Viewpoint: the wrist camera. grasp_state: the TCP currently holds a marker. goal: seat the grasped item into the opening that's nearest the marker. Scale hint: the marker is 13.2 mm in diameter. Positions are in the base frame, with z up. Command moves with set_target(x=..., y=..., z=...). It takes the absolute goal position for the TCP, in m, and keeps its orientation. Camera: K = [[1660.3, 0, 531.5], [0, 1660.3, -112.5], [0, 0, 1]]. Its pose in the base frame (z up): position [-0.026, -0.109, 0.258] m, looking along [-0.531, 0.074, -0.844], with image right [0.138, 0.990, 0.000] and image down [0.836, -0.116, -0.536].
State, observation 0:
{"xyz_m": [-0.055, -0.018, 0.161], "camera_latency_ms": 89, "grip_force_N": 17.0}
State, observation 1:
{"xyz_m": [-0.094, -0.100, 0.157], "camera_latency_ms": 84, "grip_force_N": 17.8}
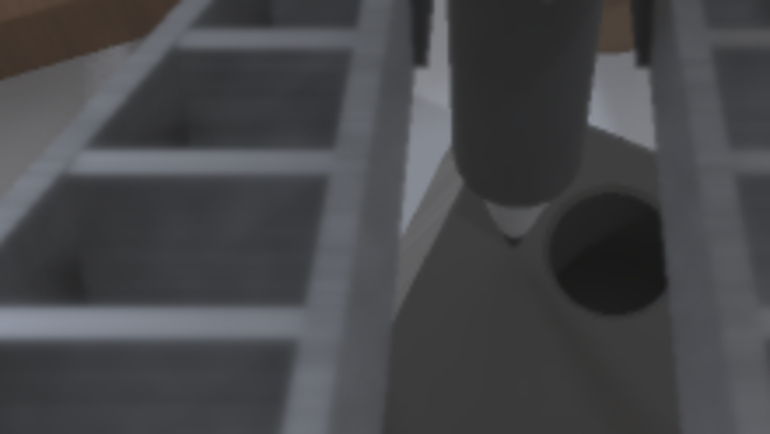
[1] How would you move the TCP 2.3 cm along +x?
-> set_target(x=-0.071, y=-0.100, z=0.157)
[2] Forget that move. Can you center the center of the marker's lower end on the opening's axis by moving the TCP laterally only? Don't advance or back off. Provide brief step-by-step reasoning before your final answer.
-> Now at [-0.094, -0.100, 0.157]
Move by [0.002, 0.011, 0.000]
x: -0.094 + 0.002 = -0.092
y: -0.100 + 0.011 = -0.089
z: 0.157 + 0.000 = 0.157
Answer: set_target(x=-0.092, y=-0.089, z=0.157)
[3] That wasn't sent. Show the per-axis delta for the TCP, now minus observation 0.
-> [-0.039, -0.082, -0.004]
